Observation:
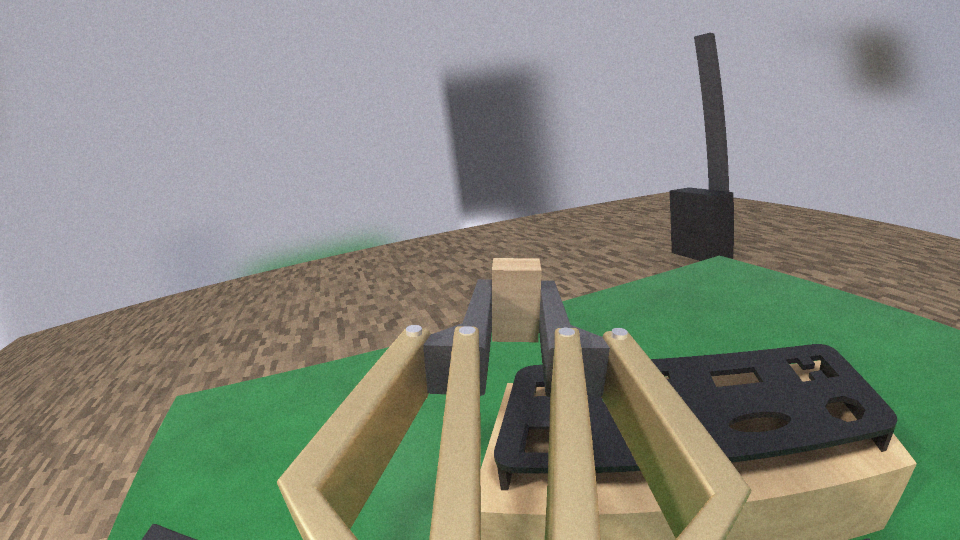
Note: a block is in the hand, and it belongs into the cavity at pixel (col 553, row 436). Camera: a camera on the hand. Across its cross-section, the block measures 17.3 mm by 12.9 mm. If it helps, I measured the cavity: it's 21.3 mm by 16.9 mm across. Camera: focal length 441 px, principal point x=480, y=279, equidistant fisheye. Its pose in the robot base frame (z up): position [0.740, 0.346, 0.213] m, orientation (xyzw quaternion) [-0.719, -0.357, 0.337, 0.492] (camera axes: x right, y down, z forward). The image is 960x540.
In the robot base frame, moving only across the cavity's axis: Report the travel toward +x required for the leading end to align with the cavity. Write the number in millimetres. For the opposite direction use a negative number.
20.5
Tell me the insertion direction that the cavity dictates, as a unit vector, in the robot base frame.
[0.00, 0.00, -1.00]
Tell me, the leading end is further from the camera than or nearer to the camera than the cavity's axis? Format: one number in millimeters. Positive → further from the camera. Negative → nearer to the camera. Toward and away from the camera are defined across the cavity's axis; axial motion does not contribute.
17.4
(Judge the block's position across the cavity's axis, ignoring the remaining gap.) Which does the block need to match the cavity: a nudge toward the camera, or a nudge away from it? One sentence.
It needs a nudge toward the camera.
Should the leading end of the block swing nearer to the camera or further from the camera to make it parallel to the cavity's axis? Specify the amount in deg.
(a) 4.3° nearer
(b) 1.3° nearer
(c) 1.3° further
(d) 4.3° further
a
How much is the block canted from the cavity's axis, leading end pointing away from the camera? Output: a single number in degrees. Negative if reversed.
4.3
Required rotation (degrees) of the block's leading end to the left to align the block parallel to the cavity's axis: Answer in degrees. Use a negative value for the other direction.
-7.1
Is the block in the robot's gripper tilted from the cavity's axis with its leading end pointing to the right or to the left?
Left
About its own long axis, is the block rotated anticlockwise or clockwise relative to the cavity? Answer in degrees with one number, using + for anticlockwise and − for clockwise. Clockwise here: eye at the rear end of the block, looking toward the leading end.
7.8
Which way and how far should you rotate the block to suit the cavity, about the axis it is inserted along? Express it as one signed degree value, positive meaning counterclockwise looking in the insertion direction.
-7.8°
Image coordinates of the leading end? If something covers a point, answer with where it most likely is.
x=515, y=333
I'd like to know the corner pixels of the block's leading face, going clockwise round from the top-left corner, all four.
x=493, y=325, x=536, y=326, x=538, y=342, x=492, y=341
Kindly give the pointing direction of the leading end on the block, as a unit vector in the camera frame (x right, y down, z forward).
[0.01, 0.93, 0.37]
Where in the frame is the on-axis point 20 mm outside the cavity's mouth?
x=550, y=394
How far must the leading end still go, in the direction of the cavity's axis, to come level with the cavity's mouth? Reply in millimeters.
38.0 mm
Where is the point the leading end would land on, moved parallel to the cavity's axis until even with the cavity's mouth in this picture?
x=524, y=414
